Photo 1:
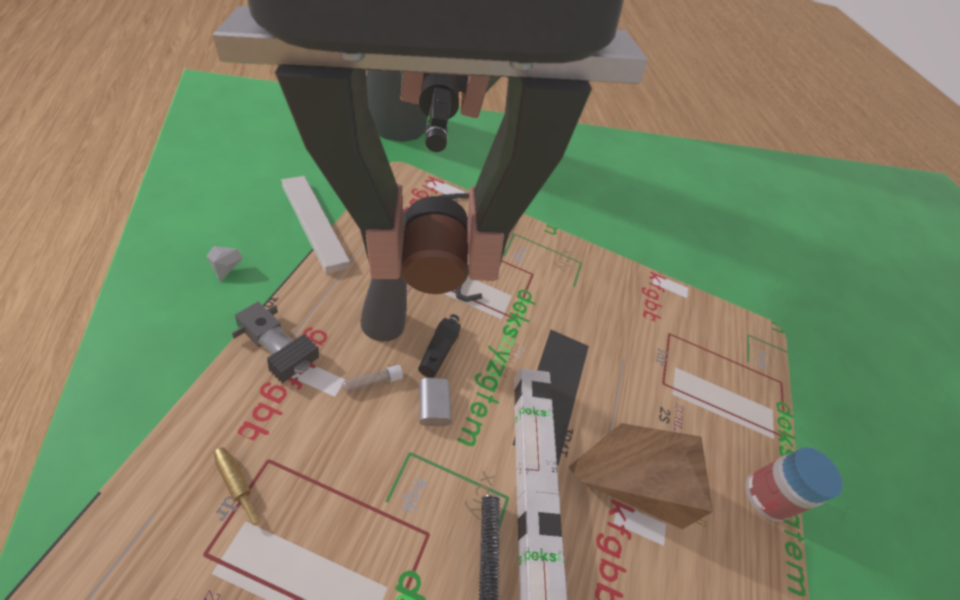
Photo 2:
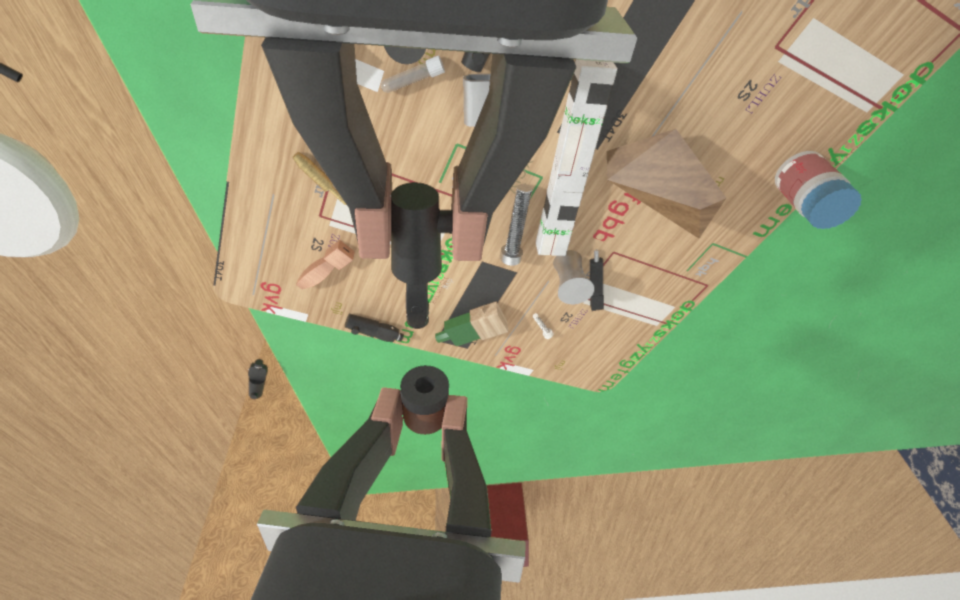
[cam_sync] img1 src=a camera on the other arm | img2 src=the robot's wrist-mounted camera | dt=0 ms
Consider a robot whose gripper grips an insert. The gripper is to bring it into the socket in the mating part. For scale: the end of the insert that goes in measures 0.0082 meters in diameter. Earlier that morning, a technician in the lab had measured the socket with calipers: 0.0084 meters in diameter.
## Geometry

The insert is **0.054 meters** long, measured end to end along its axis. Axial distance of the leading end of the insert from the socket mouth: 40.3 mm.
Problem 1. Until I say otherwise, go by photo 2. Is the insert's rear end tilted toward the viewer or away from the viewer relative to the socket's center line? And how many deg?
Toward, 1°
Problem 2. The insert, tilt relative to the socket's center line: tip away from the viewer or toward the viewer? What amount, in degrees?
Away, 1°
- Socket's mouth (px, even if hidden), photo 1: [436, 219]
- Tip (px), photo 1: [435, 143]
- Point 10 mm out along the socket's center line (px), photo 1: [437, 199]
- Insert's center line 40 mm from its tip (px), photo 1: [440, 85]
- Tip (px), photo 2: [417, 320]
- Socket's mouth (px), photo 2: [424, 384]
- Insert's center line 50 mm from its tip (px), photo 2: [415, 208]
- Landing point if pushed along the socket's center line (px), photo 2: [420, 385]
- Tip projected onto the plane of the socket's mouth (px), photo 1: [431, 218]
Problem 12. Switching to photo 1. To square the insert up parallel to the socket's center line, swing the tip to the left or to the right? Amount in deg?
Right, 1°
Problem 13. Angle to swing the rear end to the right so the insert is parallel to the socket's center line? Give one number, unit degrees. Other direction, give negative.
-1
